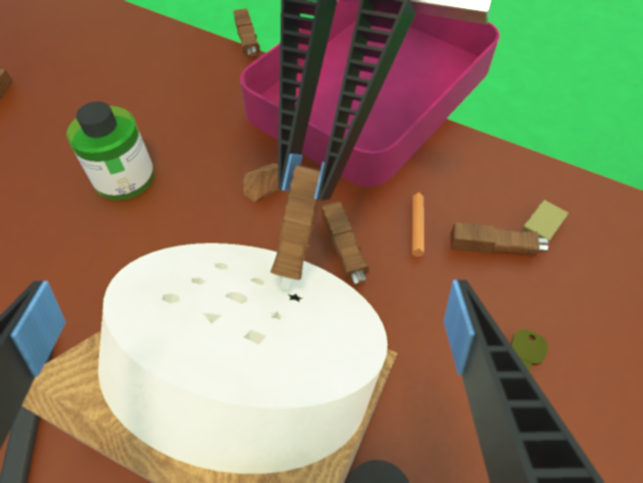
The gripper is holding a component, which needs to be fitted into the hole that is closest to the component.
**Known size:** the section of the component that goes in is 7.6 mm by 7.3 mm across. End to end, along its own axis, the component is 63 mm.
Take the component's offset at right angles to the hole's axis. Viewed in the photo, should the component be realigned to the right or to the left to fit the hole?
Right
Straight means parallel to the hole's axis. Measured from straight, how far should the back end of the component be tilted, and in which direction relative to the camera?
11.5°, toward the camera
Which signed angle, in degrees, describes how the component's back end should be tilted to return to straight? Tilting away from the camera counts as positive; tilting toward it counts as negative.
-11.5°
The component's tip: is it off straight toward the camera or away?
Toward, by 11.5°.
